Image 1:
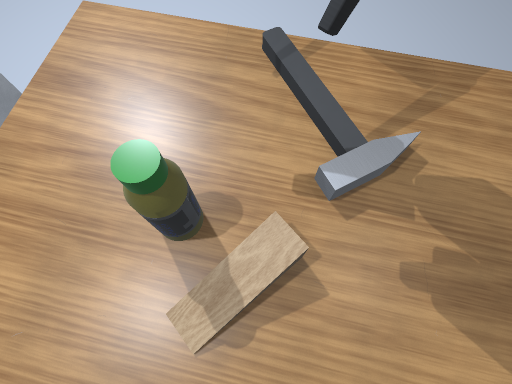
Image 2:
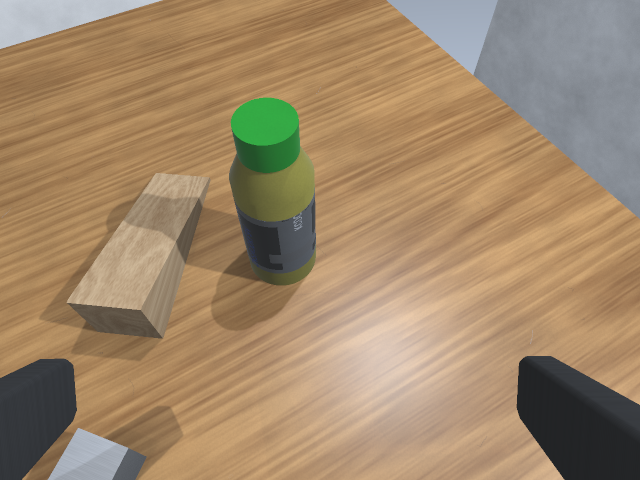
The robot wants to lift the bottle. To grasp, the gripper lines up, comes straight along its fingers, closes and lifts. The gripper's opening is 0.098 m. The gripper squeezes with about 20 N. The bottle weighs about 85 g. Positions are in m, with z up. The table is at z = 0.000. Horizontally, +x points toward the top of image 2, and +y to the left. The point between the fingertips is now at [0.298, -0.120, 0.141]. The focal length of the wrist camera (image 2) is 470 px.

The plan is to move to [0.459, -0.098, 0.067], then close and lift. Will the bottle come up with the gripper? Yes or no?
Yes
